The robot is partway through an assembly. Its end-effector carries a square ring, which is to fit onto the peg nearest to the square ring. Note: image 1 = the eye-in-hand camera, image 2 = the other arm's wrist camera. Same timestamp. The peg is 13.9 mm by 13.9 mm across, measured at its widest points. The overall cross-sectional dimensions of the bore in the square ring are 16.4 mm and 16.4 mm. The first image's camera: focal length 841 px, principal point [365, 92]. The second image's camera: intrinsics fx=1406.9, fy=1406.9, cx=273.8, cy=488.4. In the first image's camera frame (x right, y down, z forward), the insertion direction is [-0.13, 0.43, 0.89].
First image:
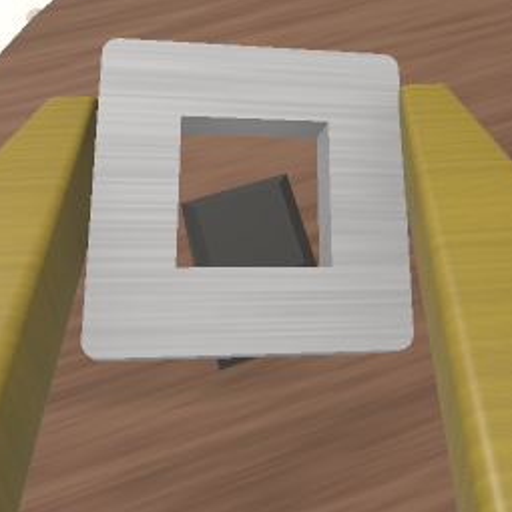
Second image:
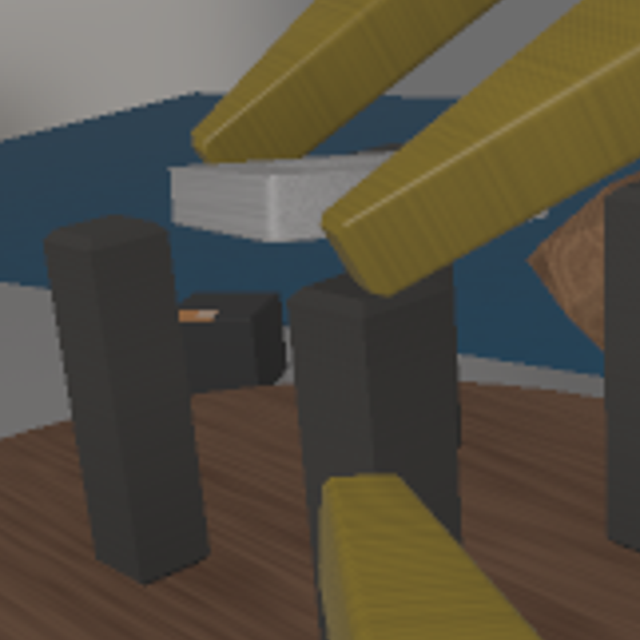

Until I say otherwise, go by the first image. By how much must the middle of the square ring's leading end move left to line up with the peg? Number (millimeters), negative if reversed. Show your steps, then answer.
Bottom at [248, 204], peg at [249, 235]
Gap along the axis ≈ 7.8 mm
Pushed straight on, it lands at [248, 223]
Its miss has a component of 2.3 px left
Scale that way ≈ 8.16 px/mm
Offset = 2.3 / 8.16 = 0.3 mm
=> -0.3

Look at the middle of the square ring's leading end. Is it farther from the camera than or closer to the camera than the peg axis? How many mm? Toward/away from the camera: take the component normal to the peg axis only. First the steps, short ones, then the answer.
The first image: bottom at [248, 204], peg at [249, 235]
The second image: bottom at [351, 220], peg at [366, 282]
Let g be the gap along the axis, d the offset away from the first image's camera, and s the offset to the right in the first image
s ≈ -0.3 mm
In the first image it looks 3.5 mm out along the axis: 0.27 g + 0.96 d = 3.5
In the second image it looks 7.3 mm out along the axis: 0.96 g - 0.1 d + 0.24 s = 7.3
Solving: g = 7.8 mm, d = 1.4 mm
=> Farther, 1.4 mm

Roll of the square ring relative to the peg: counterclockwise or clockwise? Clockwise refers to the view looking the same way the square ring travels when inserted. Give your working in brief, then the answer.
Across its bottom, its midline runs from [95, 202] to [389, 206]
Matched to the peg, that would run from [98, 245] to [382, 167]
So it's rolled about 16° clockwise
=> Clockwise

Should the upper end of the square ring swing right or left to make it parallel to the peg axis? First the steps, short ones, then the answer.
Bottom at [248, 204]
10 mm back along its center line: [259, 183]
If it were straight, that would be at [249, 174]
The difference has a component of 10.7 px right
At about 9.6 px/mm, that's 10.7 / 9.6 = 1.1 mm
Its upper end leans asin(1.1 / 10) = 6° that way, so its bottom points left
=> Left

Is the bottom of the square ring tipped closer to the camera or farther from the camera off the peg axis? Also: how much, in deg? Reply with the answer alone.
Farther, 5 degrees

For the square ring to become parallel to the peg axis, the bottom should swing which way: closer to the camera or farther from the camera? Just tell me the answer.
Closer

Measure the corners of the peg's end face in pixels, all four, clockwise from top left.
[195, 207], [279, 183], [305, 263], [218, 290]

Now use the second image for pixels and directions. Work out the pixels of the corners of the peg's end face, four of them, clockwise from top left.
[303, 286], [369, 265], [430, 277], [362, 300]

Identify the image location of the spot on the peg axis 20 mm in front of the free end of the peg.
[353, 112]

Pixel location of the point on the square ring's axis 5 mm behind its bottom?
[349, 177]

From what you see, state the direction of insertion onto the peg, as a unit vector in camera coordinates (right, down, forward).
[0.10, 0.91, 0.40]

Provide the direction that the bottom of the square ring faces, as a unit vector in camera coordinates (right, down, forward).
[0.05, 0.96, 0.27]

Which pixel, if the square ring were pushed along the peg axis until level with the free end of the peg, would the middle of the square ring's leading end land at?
[356, 285]
